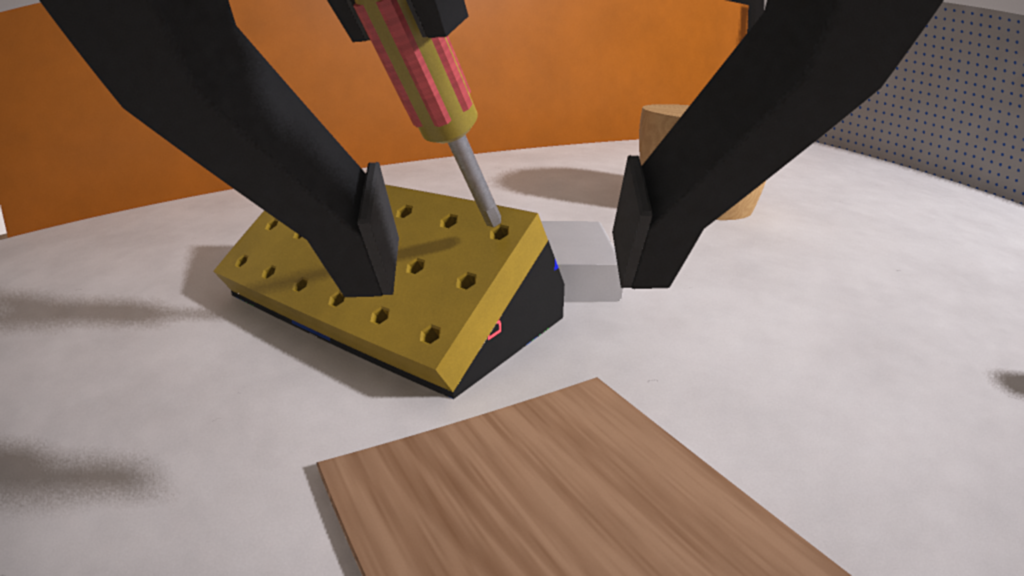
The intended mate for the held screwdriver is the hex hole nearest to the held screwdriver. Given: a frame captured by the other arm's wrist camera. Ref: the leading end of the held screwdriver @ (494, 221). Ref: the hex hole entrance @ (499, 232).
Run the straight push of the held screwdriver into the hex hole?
Yes. It's lined up and straight, so push it straight in.
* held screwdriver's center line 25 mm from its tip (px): (474, 177)
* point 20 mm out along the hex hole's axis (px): (484, 198)
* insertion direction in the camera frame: [0.28, 0.60, 0.75]

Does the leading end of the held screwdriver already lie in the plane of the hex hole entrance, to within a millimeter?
no
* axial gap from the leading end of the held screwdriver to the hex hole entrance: 6 mm
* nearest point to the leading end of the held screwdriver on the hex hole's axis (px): (494, 221)
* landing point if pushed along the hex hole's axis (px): (499, 232)
